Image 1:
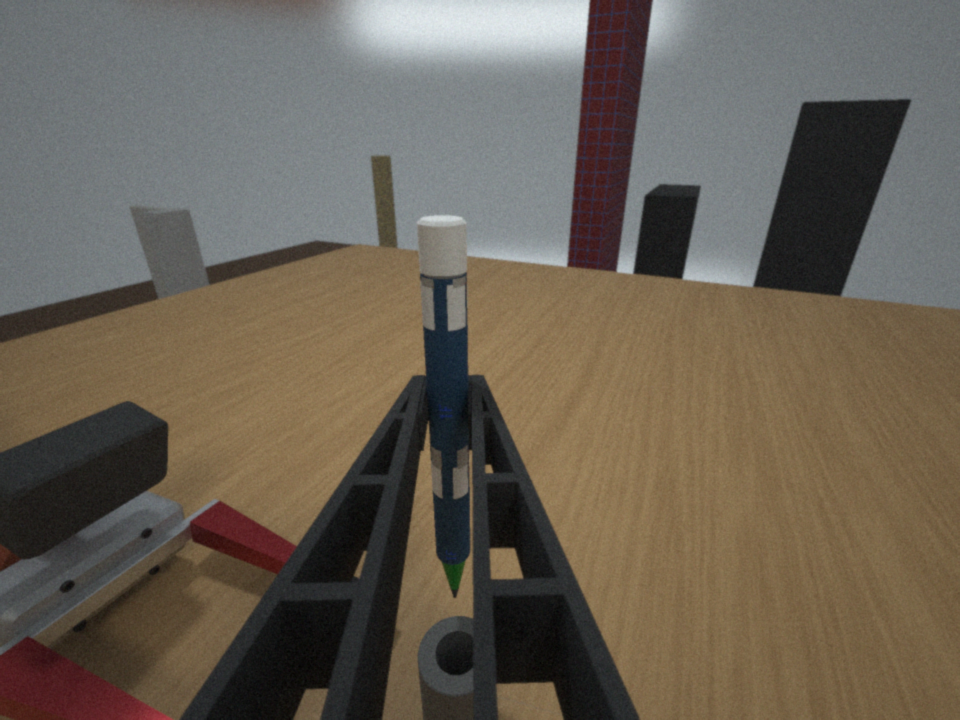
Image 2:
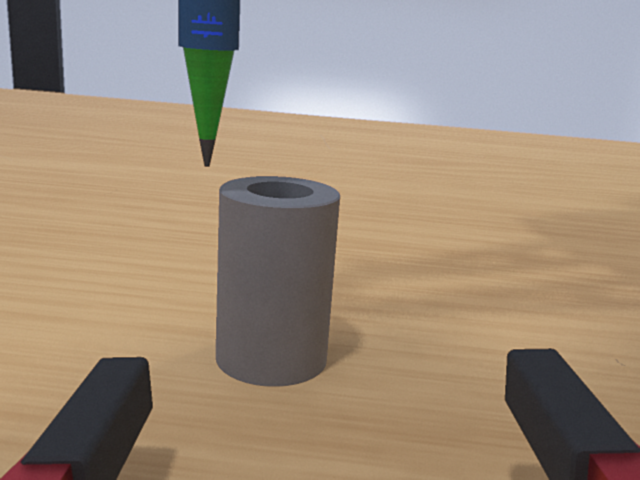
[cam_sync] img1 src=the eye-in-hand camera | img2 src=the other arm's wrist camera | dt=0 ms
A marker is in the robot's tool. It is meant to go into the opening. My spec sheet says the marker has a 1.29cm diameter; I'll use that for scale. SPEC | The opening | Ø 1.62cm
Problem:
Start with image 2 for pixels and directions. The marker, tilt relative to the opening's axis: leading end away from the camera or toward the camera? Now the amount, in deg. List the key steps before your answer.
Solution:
If it were straight, the marker would be seen about 78° from end-on
It's seen about 78° from end-on
Its back end leans 78 - 78 = 0°
Answer: 0 degrees
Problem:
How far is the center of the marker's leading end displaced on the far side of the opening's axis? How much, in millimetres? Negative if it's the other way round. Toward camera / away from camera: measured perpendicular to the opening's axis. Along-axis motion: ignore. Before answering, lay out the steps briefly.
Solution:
Image 2: leading end at (207, 166), opening at (280, 189)
Image 1: leading end at (454, 596), opening at (457, 652)
Let g be the gap along the axis, d the offset away from image 2's camera, and s the offset to the right in image 2
s ≈ -17.2 mm
In image 2 it looks 4.3 mm out along the axis: 0.97 g + 0.24 d + 0.01 s = 4.3
In image 1 it looks -0.1 mm across the axis (right is positive): 0.95 d - 0.31 s = -0.1
Solving: g = 6.0 mm, d = -5.7 mm
Answer: -5.7
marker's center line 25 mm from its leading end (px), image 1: (453, 551)
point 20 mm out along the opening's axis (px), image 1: (455, 616)
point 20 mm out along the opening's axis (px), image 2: (284, 105)
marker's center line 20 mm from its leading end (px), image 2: (208, 75)
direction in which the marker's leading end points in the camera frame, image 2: [-0.07, 0.95, 0.32]
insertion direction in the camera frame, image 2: [-0.07, 0.95, 0.32]
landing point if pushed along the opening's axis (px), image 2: (206, 192)
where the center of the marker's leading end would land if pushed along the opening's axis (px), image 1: (455, 607)
